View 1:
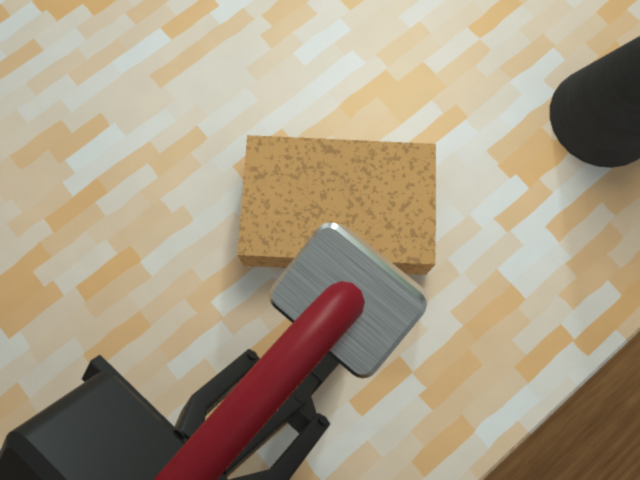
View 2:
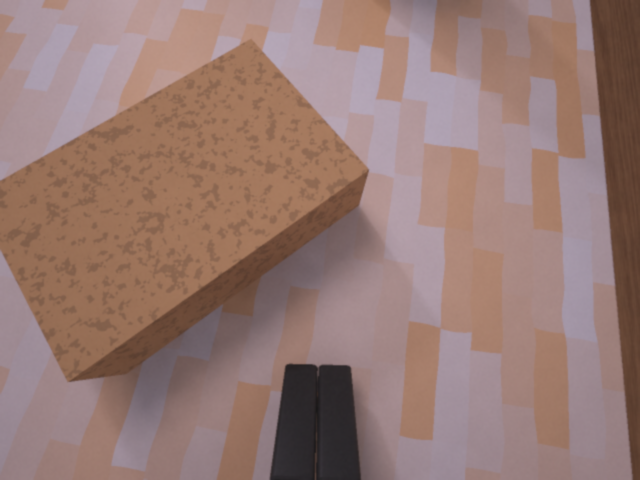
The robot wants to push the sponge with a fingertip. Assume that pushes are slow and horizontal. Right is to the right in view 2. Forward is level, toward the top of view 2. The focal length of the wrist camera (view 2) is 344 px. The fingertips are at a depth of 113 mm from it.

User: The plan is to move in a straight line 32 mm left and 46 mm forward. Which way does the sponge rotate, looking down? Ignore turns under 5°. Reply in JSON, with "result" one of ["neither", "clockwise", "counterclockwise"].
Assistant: {"result": "neither"}

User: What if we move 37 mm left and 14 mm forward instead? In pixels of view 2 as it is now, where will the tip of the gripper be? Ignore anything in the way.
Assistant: (210, 335)
